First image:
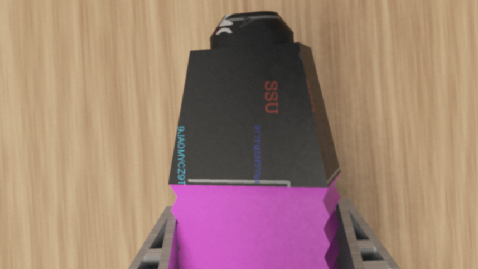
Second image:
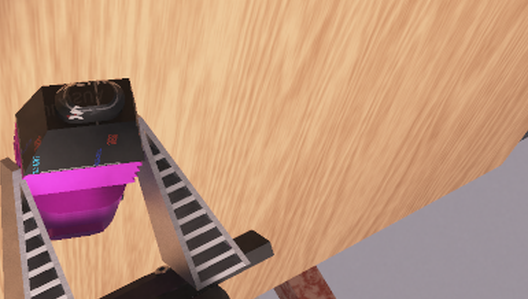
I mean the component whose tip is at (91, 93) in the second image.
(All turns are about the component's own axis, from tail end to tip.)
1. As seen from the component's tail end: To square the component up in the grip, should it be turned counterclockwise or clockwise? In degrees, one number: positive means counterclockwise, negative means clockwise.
-17.9
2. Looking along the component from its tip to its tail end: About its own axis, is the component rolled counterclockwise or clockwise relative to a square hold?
Clockwise
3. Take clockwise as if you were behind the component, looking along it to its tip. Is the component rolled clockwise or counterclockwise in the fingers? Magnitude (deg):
17.9° counterclockwise
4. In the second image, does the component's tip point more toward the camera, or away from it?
Toward
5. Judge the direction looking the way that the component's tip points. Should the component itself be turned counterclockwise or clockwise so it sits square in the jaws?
Clockwise
